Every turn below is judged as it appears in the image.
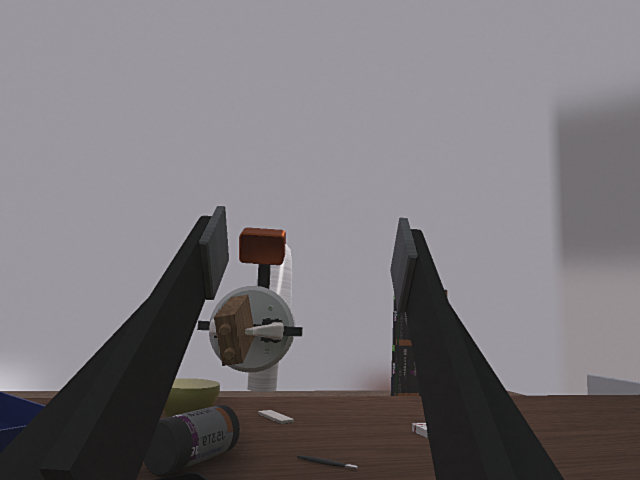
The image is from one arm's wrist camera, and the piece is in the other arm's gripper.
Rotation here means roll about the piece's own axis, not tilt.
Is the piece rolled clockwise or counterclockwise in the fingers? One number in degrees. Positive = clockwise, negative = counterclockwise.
-12
